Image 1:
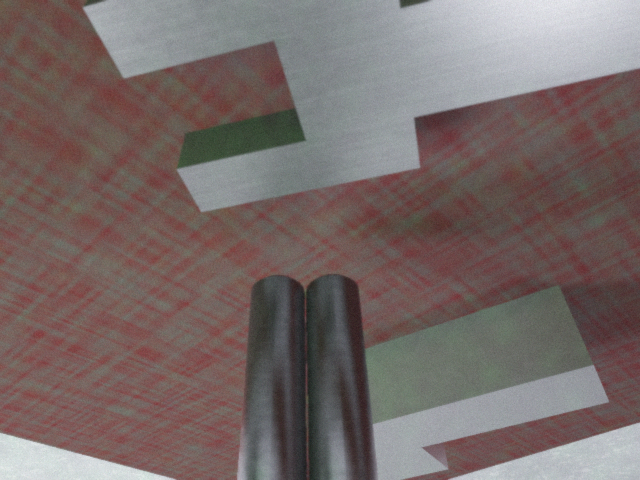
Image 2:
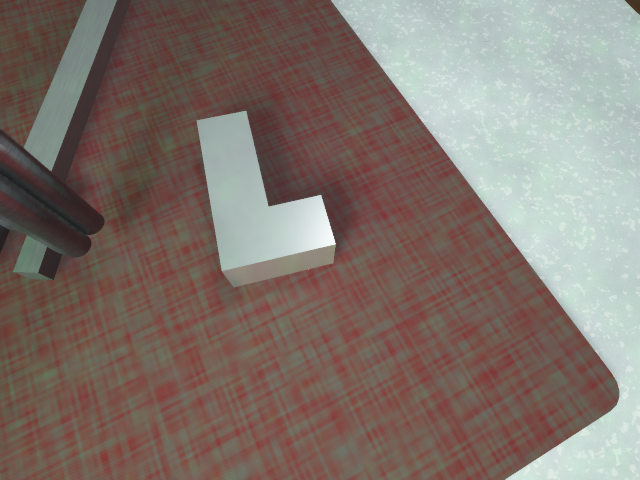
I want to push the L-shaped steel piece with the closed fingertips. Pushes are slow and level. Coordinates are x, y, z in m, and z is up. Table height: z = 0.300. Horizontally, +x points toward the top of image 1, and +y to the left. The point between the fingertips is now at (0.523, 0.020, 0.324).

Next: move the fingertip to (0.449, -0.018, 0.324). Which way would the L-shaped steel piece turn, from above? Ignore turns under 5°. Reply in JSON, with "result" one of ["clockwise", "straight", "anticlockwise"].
{"result": "anticlockwise"}
